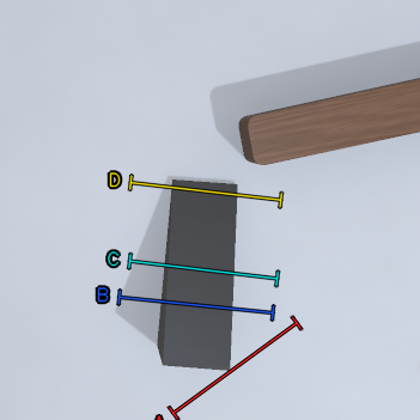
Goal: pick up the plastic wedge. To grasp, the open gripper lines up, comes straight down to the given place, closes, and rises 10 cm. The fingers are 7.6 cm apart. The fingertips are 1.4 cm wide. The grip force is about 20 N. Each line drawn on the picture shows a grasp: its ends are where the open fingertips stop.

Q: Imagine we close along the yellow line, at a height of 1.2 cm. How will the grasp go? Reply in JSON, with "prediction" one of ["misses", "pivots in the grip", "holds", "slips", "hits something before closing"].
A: {"prediction": "misses"}
